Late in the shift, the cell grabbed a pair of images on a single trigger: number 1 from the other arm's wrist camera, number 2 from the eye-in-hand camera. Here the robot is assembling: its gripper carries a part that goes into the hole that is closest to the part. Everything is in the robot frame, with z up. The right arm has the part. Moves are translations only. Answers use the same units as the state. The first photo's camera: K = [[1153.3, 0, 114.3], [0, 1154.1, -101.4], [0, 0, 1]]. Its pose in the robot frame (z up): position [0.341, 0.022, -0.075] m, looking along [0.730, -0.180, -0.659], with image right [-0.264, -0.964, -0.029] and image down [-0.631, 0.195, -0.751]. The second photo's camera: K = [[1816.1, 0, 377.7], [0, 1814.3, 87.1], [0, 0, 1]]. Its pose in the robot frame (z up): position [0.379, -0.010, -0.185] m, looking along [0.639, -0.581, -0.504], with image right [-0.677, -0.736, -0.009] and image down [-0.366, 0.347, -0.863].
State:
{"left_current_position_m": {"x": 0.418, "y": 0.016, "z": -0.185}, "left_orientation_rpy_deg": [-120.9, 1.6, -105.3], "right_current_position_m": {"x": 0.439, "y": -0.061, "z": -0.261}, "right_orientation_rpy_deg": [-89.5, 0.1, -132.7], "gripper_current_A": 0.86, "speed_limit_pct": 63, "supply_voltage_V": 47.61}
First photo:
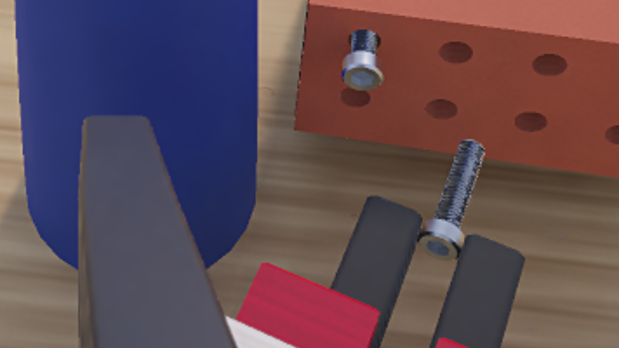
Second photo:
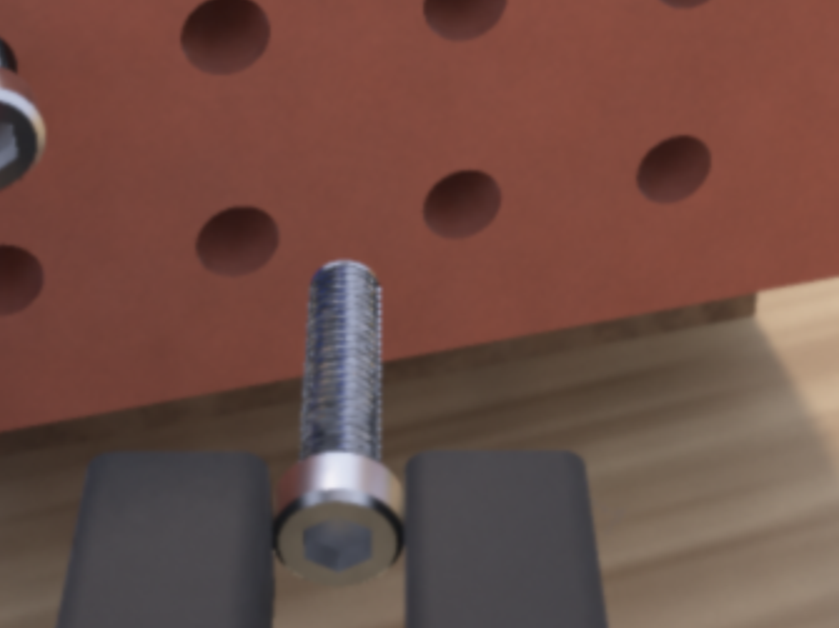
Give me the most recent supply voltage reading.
47.61 V
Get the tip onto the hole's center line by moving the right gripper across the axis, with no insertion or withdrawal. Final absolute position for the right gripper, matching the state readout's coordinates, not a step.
{"x": 0.442, "y": -0.056, "z": -0.263}
